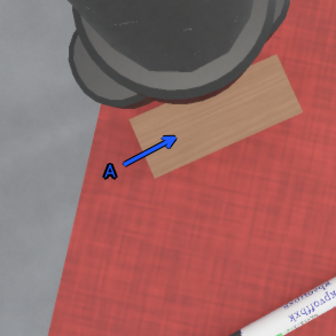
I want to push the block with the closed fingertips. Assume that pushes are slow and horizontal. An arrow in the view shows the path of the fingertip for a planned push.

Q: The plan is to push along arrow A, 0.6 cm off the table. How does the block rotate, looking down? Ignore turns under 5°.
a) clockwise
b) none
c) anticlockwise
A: b
